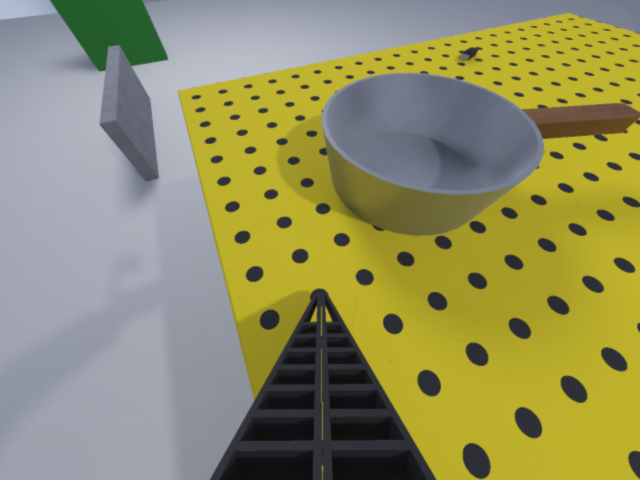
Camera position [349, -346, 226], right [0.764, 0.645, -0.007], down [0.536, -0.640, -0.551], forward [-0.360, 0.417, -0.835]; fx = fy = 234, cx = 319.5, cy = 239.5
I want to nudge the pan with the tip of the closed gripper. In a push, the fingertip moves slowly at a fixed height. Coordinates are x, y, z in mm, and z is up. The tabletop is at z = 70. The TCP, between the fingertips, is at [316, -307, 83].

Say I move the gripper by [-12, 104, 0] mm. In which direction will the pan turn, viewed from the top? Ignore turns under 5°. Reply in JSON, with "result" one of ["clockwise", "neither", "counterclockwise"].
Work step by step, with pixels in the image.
The push goes from [321, 298] to [390, 195].
In the image, it goes mostly up.
The center of mass is at [416, 158]. Projected to the push's height, it's at [414, 164].
The push's line passes through the center of mass.
Pushing up, through the center of mass, slides it with almost no turn.
Answer: {"result": "neither"}
